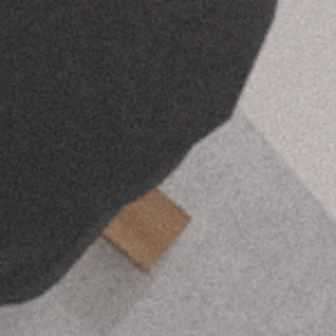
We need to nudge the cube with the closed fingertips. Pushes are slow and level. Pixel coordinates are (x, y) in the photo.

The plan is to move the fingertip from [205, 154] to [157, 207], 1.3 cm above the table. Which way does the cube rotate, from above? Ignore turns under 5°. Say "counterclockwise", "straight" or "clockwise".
straight
